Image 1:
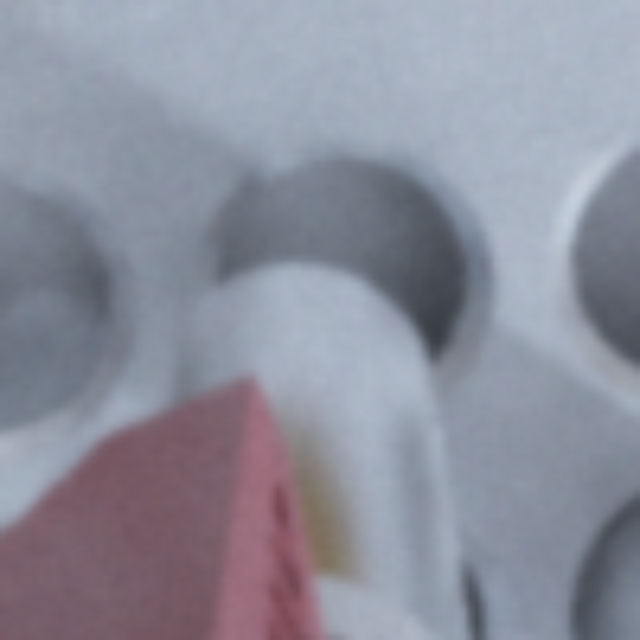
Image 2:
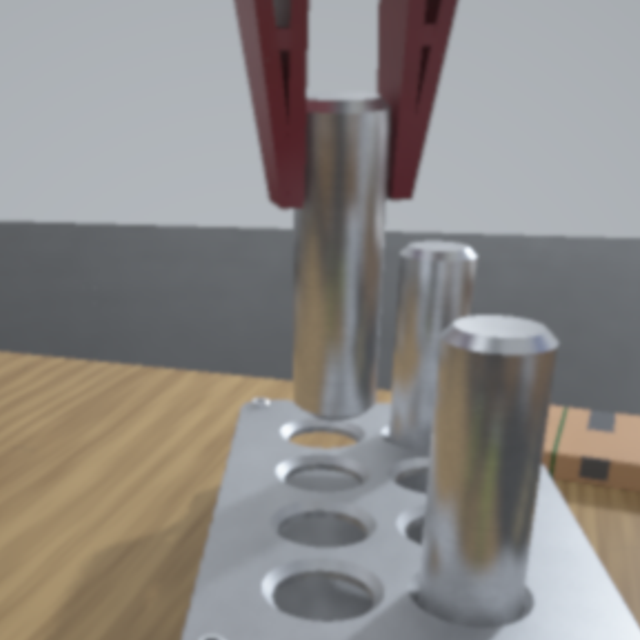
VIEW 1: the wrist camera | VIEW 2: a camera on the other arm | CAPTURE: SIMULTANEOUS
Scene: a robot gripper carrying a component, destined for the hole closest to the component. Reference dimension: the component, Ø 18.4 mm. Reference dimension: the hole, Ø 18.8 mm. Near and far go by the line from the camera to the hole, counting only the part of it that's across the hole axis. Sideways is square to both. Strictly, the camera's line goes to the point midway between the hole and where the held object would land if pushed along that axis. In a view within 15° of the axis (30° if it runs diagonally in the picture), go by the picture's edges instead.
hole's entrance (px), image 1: x=345, y=288
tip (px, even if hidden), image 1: x=297, y=392
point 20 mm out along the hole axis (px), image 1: x=377, y=365
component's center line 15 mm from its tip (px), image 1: x=295, y=459
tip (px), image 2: x=334, y=407
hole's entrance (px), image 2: x=323, y=472
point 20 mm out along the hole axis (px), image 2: x=325, y=391
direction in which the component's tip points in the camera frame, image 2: [0.01, 0.88, 0.47]
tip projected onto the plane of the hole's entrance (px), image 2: x=331, y=481
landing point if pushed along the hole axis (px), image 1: x=274, y=319
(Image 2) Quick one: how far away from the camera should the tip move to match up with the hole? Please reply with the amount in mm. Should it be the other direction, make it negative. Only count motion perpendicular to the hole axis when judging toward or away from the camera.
5.3
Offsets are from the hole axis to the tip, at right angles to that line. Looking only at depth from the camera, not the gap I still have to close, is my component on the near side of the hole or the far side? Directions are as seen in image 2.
It's on the near side.
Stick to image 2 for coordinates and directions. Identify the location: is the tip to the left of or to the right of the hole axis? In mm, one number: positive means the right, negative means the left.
2.0
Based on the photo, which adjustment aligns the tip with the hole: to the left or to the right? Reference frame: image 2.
left
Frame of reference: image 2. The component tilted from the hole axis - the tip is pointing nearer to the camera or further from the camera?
further
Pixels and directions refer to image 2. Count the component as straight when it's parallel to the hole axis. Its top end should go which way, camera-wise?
Away from the camera.
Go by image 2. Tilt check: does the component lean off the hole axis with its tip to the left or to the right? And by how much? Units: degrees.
right, 1 deg
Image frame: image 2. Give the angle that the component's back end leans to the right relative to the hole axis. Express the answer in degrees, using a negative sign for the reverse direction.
-1
